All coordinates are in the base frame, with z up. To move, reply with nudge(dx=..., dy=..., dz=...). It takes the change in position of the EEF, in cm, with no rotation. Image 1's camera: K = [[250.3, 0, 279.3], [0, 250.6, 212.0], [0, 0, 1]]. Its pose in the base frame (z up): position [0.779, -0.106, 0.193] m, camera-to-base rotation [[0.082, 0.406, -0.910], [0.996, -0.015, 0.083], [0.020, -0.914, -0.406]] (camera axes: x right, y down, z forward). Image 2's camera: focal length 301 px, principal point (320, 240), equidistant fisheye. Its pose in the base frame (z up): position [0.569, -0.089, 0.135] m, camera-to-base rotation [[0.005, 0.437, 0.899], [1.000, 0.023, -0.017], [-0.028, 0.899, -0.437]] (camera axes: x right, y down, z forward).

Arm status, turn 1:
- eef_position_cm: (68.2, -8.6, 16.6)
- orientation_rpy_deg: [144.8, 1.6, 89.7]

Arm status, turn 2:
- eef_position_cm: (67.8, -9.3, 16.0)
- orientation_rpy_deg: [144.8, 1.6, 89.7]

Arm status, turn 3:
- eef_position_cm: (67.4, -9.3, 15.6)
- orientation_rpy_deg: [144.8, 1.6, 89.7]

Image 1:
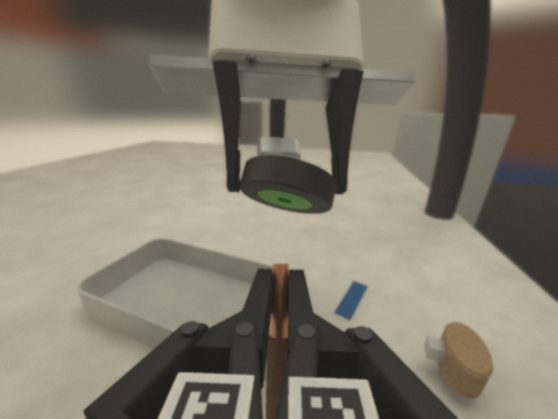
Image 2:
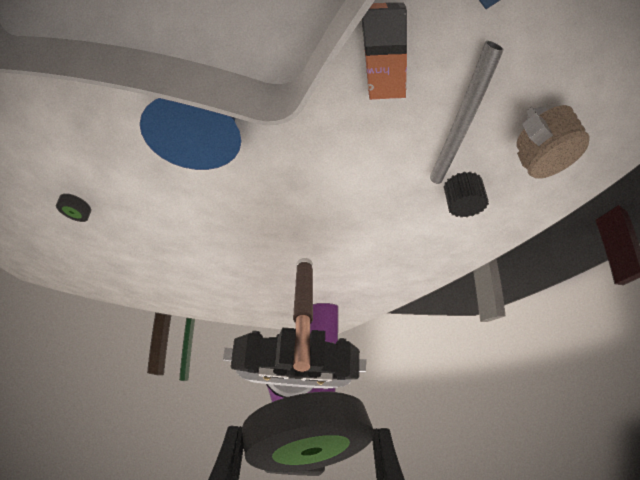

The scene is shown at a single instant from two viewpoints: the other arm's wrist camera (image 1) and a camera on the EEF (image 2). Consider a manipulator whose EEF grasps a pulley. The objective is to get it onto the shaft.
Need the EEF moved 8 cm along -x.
nudge(dx=-8.0, dy=0.0, dz=0.0)
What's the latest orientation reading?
[144.8, 1.6, 89.7]
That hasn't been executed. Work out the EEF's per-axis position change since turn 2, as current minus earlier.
(-0.4, 0.0, -0.4)
